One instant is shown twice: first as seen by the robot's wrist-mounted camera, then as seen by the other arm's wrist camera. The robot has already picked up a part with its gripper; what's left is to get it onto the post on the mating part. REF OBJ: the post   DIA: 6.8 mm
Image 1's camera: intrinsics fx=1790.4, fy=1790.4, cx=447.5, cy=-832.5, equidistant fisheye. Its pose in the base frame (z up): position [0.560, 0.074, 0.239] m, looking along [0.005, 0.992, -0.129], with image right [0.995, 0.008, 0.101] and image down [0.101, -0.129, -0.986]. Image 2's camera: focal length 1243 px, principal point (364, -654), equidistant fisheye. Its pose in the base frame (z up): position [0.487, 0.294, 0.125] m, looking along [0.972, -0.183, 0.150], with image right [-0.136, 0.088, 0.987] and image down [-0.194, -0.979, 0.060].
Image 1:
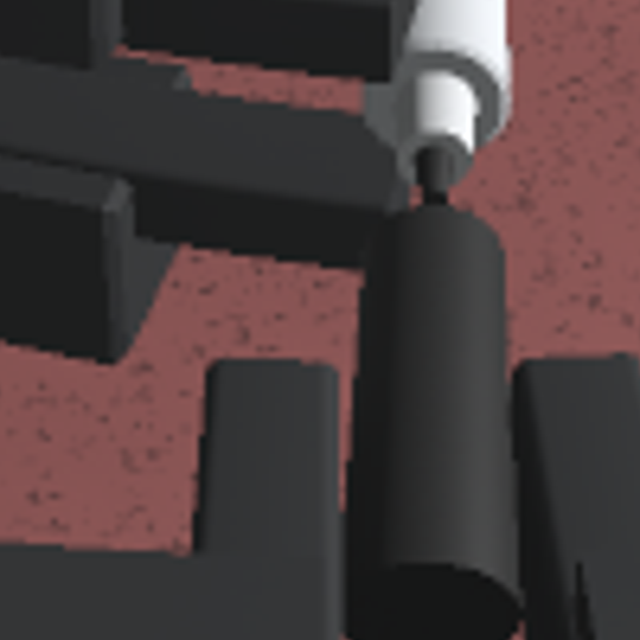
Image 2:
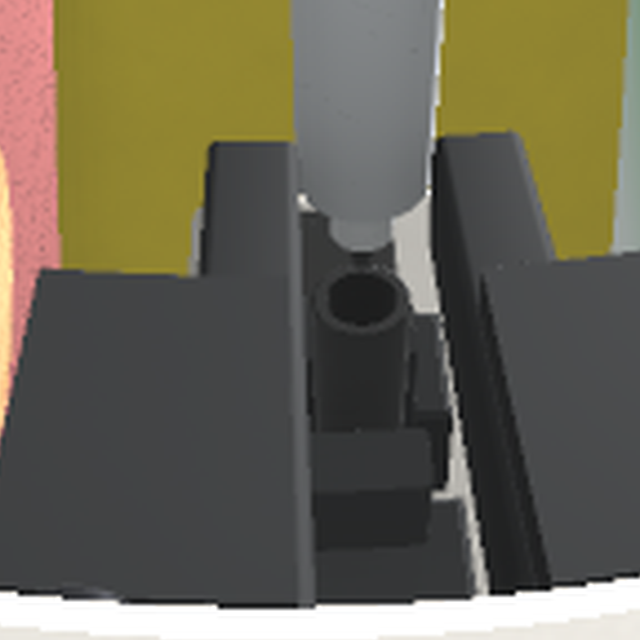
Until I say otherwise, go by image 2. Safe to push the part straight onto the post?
Yes. It's lined up and straight, so push it straight on.
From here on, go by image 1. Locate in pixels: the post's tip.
(434, 200)
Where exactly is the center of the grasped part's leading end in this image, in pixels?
(433, 255)
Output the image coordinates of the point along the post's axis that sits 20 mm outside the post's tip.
(431, 363)
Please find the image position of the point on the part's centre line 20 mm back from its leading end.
(431, 432)
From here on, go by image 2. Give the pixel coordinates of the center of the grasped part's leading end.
(361, 298)
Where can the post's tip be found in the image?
(361, 260)
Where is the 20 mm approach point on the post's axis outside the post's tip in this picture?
(359, 356)
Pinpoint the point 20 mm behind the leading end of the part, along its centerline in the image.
(359, 386)
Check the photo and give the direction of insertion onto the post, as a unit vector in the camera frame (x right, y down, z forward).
[0.01, -0.98, -0.19]
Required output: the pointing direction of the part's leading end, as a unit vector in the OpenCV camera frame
[0.01, -0.98, -0.19]
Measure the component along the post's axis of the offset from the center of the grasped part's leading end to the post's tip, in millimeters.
7.5 mm
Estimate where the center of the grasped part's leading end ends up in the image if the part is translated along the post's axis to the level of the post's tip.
(362, 260)
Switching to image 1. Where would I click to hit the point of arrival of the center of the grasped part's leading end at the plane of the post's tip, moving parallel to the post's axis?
(434, 199)
